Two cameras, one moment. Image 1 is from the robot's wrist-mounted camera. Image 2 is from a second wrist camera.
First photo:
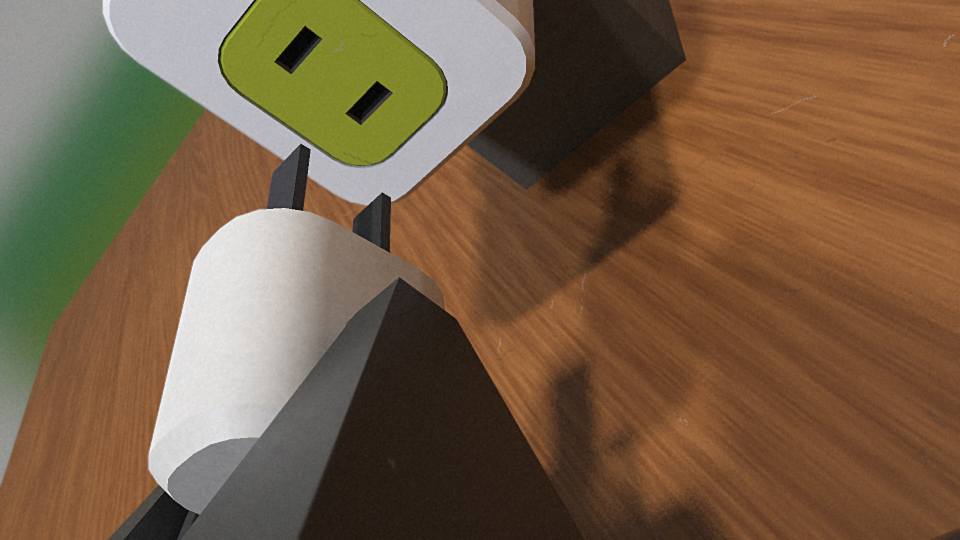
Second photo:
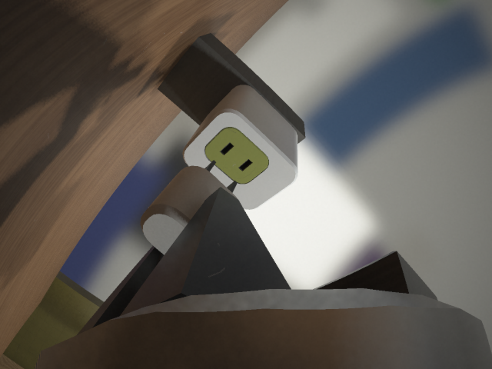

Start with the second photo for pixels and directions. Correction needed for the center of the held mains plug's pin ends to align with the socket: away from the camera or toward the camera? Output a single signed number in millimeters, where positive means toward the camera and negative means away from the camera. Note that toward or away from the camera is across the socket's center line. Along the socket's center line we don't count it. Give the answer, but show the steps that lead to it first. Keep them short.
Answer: The second photo: tip at (221, 175), socket at (236, 157)
The first photo: tip at (333, 183), socket at (334, 77)
Let g be the gap along the axis, d the offset away from the second photo's camera, and s the offset to the right in the second photo
s ≈ -3.5 mm
In the second photo it looks 9.4 mm out along the axis: 0.53 g + 0.85 d + 0.02 s = 9.4
In the first photo it looks 13.0 mm out along the axis: 0.54 g - 0.84 d + 0.02 s = 13.0
Solving: g = 21.1 mm, d = -2.0 mm
So: -2.0
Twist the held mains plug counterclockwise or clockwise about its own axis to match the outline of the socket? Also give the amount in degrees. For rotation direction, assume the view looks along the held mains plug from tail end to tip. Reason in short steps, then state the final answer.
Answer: Across its tip, its midline runs from (209, 163) to (233, 186)
Matched to the socket, that would run from (209, 163) to (233, 186)
So it's rolled about 0°
So: 0°
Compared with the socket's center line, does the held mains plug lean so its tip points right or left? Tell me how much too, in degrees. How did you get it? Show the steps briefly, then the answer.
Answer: Tip at (221, 175)
10 mm back along its center line: (213, 186)
If it were straight, that would be at (215, 188)
The difference has a component of 2.4 px left
At about 2.48 px/mm, that's 2.4 / 2.48 = 1.0 mm
Its tail end leans asin(1.0 / 10) = 6° that way, so its tip points right
So: Right, 6°
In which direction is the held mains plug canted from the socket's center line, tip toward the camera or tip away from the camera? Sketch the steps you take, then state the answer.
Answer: Tip at (221, 175)
10 mm back along its center line: (213, 186)
If it were straight, that would be at (215, 188)
The difference has a component of 0.9 px toward the camera
At about 1.91 px/mm, that's 0.9 / 1.91 = 0.5 mm
Its tail end leans asin(0.5 / 10) = 3° that way, so its tip points away from the camera
So: Away
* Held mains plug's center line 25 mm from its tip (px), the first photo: (319, 334)
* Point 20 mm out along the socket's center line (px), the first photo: (311, 158)
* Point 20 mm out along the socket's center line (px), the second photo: (228, 179)
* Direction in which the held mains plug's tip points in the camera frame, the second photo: [0.22, -0.51, 0.83]
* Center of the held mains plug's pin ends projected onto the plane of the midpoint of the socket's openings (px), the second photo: (230, 151)
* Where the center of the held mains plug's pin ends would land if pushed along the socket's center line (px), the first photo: (354, 96)
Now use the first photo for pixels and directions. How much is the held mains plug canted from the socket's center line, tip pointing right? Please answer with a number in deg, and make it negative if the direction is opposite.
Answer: -6
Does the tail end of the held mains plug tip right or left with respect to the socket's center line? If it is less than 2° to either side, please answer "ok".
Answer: Right
